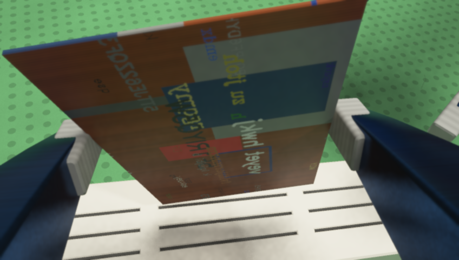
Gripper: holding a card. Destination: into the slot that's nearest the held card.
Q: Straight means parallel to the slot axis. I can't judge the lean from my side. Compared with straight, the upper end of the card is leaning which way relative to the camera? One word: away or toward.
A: toward

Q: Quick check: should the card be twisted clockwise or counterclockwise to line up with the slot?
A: counterclockwise

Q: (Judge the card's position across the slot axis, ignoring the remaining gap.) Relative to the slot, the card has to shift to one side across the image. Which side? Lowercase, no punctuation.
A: left

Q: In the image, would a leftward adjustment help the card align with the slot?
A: Yes

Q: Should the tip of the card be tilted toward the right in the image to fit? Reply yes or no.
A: no

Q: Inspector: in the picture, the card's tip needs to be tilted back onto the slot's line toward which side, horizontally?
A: Left
